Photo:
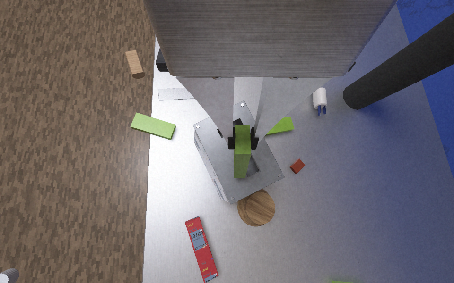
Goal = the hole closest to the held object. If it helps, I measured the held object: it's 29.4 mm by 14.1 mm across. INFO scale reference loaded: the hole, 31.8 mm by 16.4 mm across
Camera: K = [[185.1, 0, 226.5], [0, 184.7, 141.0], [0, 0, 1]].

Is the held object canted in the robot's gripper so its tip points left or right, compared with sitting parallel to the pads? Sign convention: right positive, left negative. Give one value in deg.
0

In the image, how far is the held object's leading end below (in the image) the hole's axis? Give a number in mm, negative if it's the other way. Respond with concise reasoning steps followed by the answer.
Tip at (239, 166), hole at (248, 162)
Gap along the axis ≈ 12.1 mm
Pushed straight in, it lands at (238, 167)
Its miss has a component of 4.1 px down in the image
Scale that way ≈ 0.76 px/mm
Offset = 4.1 / 0.76 = 5.4 mm
Answer: 5.4

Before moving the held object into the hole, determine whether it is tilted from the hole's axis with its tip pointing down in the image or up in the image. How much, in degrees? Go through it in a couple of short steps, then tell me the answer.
Tip at (239, 166)
50 mm back along its center line: (241, 150)
If it were straight, that would be at (241, 166)
The difference has a component of 16.4 px up in the image
At about 0.99 px/mm, that's 16.4 / 0.99 = 16.6 mm
Its rear end leans asin(16.6 / 50) = 19° that way, so its tip points down in the image
Answer: Down, 19°

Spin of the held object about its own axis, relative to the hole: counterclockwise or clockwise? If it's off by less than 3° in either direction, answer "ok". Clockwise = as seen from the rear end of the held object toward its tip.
Clockwise

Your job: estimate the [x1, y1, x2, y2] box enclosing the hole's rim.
[237, 149, 259, 176]

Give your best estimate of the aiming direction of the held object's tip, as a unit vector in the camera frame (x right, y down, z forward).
[0.02, 0.46, 0.89]

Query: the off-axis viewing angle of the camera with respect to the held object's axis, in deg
20°
